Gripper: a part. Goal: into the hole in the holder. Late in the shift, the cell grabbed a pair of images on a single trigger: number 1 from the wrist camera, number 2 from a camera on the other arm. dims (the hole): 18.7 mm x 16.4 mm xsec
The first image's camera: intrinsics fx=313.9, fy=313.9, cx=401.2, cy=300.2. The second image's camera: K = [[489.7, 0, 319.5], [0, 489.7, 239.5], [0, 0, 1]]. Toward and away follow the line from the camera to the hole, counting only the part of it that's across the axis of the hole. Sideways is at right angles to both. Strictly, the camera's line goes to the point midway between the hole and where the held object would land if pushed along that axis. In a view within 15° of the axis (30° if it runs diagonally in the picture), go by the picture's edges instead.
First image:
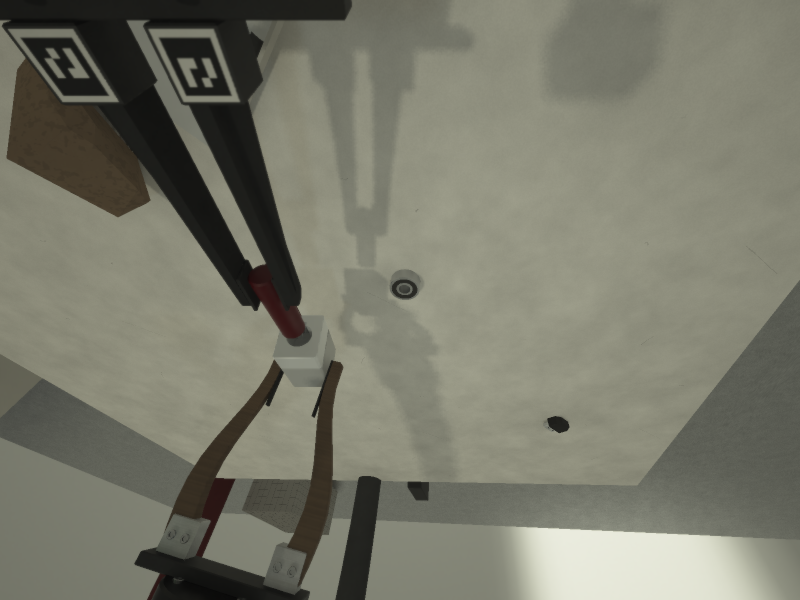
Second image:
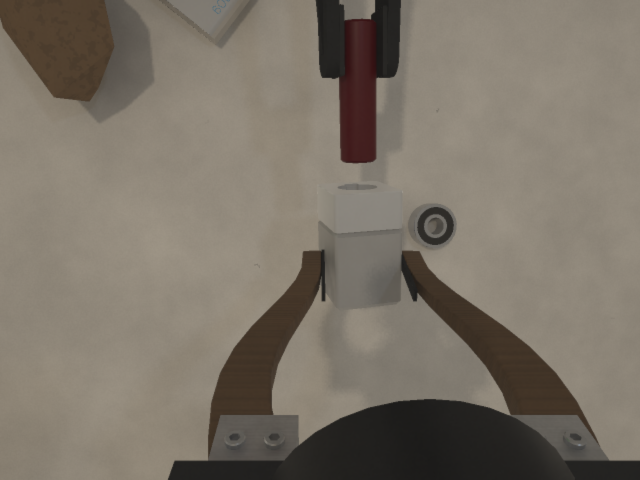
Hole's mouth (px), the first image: [299, 335]
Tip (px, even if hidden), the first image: [293, 329]
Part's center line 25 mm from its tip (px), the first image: [280, 305]
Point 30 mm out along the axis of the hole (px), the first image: [285, 307]
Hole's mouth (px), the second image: [357, 187]
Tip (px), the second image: [358, 161]
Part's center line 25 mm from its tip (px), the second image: [357, 95]
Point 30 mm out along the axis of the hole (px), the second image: [357, 110]
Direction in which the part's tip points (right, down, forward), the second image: [0.03, 0.96, 0.27]
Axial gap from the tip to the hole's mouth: 11 mm
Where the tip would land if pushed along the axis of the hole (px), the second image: [358, 187]
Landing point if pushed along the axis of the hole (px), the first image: [298, 338]
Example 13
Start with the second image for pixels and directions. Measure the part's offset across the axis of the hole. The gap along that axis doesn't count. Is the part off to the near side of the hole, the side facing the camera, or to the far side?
near
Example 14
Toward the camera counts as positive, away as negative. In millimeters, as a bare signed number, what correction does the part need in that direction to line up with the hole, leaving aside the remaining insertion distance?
-2
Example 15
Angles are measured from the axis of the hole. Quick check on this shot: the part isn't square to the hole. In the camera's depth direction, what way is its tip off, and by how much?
Away from the camera, 1.5°
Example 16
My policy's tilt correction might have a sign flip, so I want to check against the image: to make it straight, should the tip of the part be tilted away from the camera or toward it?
The tip should be tilted toward the camera.
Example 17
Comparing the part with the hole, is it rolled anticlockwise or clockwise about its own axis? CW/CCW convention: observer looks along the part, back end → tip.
Clockwise
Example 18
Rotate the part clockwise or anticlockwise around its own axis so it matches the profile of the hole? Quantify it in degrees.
9.1° anticlockwise
